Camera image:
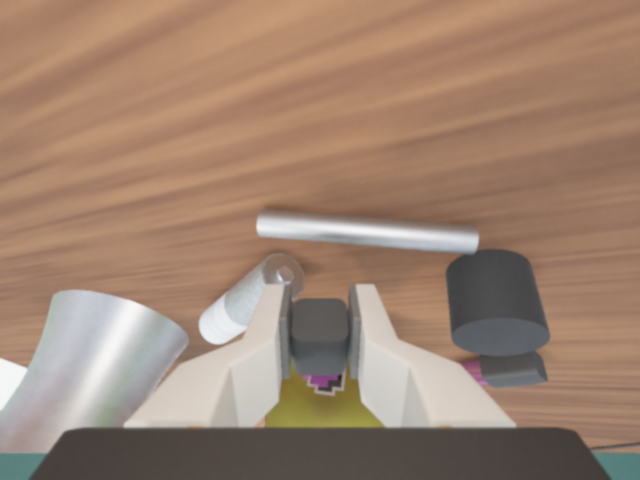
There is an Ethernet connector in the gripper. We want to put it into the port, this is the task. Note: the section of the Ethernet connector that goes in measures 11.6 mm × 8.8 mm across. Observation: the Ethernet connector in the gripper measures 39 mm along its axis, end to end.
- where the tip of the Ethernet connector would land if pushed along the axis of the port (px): (322, 388)
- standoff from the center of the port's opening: 21 mm
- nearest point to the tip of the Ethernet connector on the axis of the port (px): (324, 357)
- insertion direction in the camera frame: [0.05, 0.62, 0.78]
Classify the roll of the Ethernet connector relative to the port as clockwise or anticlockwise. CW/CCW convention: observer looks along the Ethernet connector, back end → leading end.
anticlockwise
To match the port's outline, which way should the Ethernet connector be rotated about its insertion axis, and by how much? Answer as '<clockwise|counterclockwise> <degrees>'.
clockwise 8.4
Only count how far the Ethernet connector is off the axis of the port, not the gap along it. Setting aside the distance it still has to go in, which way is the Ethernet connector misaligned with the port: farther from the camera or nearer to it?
Nearer
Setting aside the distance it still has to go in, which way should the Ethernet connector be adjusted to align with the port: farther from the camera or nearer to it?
Farther
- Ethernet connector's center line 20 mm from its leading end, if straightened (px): (316, 347)
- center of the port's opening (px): (326, 376)
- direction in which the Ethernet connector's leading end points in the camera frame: [0.00, 0.63, 0.78]
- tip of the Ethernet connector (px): (320, 370)
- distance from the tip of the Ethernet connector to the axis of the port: 5 mm
